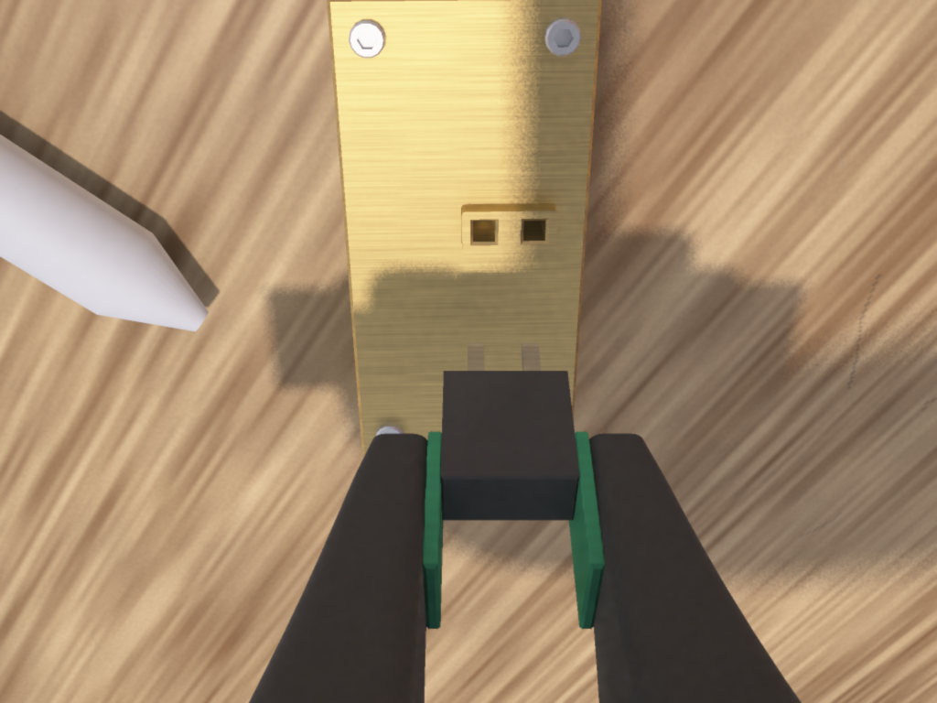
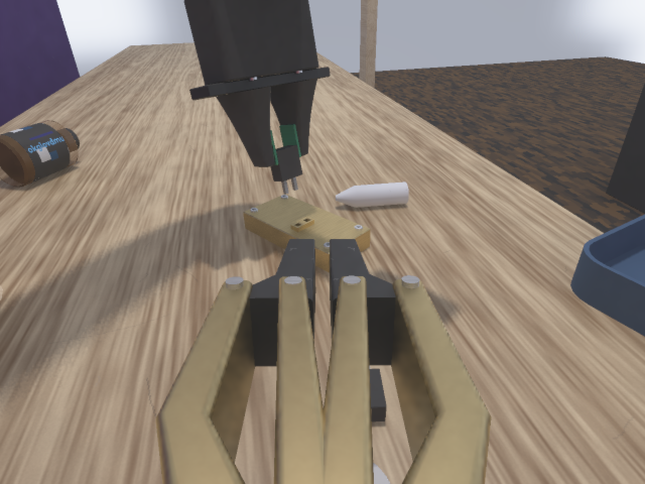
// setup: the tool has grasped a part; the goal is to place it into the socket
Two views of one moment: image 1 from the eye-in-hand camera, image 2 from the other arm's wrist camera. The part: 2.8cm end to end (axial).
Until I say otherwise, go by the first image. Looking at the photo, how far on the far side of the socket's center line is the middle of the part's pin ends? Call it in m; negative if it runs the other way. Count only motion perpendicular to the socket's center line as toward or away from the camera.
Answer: 0.0108
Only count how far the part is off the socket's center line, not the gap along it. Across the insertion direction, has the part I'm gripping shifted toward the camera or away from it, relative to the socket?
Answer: It has shifted away from the camera.
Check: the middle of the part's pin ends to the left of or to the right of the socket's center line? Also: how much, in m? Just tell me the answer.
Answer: Left, 0.0036 m
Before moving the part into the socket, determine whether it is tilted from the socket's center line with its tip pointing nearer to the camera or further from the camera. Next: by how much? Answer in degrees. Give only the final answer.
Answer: Nearer, 13 degrees
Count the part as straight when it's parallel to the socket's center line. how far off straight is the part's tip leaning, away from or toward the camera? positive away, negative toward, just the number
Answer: -13°
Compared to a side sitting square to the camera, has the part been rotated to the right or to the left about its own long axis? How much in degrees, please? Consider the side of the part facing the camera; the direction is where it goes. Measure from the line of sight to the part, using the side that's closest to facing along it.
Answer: Right, 3 degrees
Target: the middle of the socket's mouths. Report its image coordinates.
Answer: [509, 232]
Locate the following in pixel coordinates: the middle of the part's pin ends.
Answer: [502, 348]
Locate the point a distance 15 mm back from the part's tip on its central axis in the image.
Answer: [505, 424]
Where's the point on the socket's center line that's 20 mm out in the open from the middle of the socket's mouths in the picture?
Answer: [519, 288]
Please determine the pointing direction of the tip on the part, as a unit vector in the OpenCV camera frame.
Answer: [0.00, -0.69, 0.73]
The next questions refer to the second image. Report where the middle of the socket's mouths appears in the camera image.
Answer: [302, 221]
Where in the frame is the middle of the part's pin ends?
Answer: [291, 191]
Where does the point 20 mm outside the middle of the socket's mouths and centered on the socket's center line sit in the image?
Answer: [300, 193]
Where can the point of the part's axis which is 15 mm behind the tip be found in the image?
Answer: [286, 168]
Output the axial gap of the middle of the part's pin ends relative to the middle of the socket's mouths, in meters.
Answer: 0.0172 m
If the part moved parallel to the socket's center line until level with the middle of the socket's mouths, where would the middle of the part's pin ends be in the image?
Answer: [292, 215]
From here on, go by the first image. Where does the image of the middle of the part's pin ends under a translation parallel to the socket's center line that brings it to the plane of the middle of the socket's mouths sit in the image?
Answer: [496, 296]
